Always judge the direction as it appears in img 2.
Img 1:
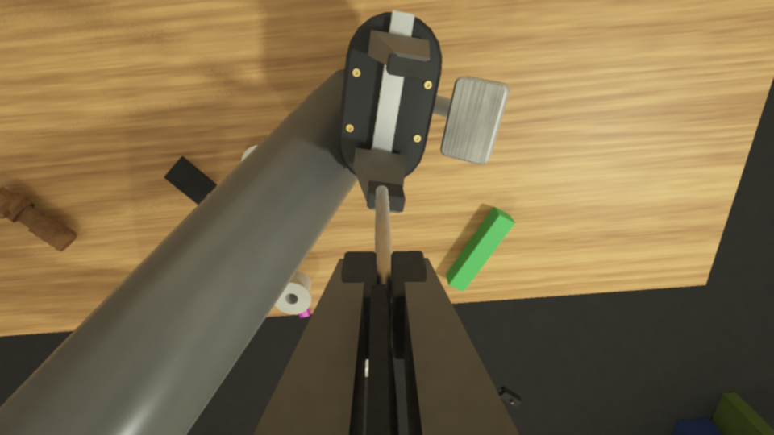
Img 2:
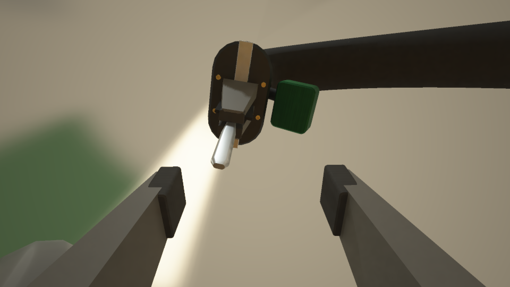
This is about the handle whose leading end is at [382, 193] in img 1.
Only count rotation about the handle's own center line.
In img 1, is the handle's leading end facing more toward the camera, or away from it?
away

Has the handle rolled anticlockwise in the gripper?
no
